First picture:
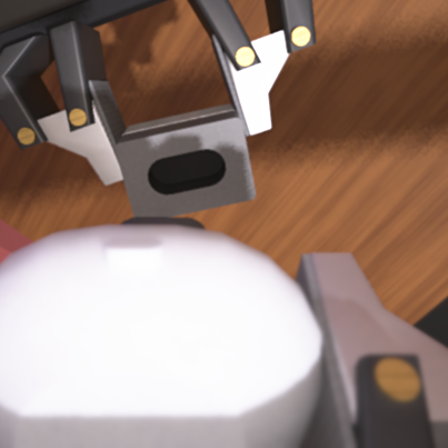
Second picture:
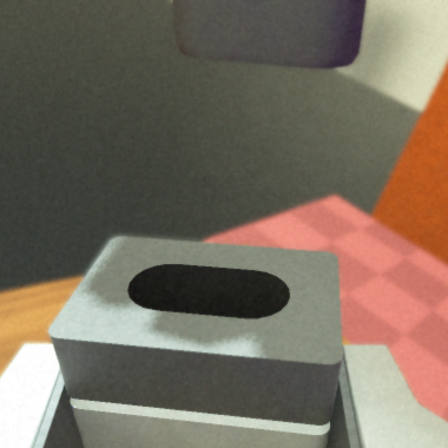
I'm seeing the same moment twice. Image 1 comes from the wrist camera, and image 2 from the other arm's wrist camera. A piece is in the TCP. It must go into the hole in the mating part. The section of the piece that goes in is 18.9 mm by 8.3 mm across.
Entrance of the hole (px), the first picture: (186, 172)
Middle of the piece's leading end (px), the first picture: (162, 234)
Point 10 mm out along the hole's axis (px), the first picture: (186, 184)
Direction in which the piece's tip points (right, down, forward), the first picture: [-0.02, -0.33, 0.94]
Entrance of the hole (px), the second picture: (208, 289)
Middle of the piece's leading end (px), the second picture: (264, 55)
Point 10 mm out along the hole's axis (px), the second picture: (205, 220)
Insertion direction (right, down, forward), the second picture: [-0.01, 0.80, 0.59]
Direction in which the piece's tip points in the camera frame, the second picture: [-0.01, 0.80, 0.59]
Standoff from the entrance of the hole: 27.0 mm
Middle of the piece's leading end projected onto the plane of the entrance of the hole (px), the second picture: (257, 275)
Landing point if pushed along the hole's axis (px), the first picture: (168, 190)
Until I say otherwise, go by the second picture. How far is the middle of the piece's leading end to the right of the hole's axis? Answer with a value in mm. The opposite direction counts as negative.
6.4
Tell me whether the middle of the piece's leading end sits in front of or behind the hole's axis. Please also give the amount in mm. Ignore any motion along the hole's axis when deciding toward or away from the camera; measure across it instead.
Behind, 3.0 mm
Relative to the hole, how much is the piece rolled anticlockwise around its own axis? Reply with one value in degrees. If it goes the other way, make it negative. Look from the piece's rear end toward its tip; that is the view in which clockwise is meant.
-13
